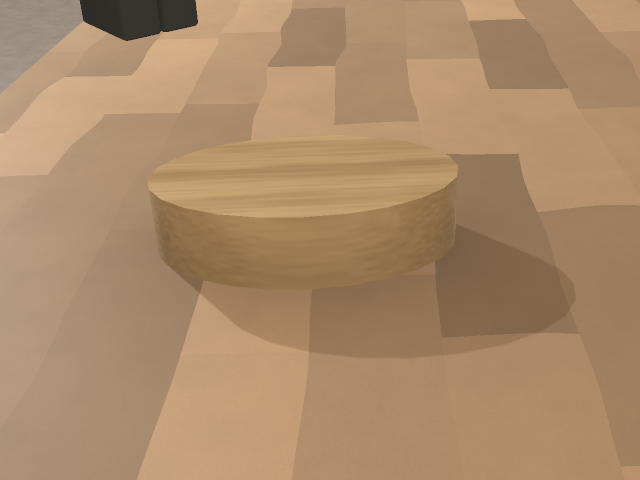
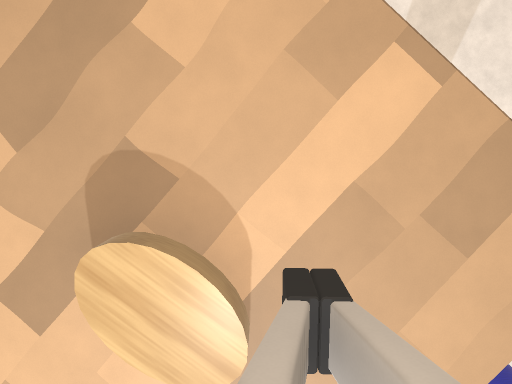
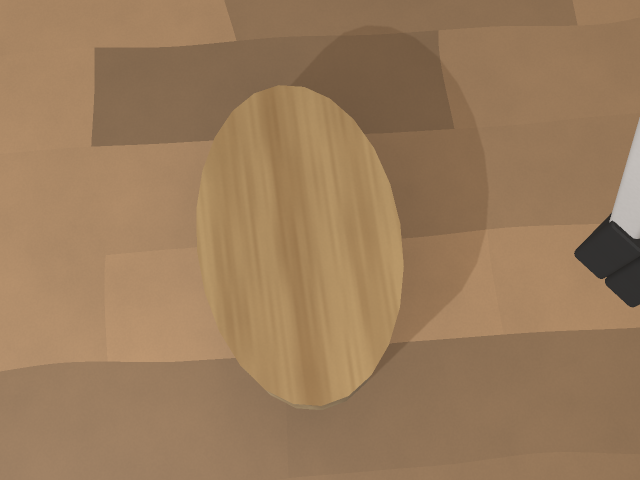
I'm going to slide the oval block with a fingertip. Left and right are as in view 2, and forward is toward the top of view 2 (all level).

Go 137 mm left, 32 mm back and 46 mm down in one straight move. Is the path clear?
Yes.
